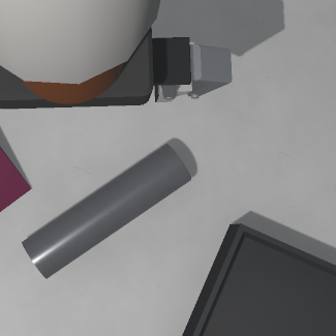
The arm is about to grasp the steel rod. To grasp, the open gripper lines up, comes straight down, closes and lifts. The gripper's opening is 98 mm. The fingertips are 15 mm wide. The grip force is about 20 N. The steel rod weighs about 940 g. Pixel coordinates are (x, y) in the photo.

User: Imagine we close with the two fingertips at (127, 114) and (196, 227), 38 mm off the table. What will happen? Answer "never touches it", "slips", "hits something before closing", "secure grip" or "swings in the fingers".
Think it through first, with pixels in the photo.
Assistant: Way in: clear.
Between the pads: nothing. They close 4 mm short of it.
Answer: never touches it
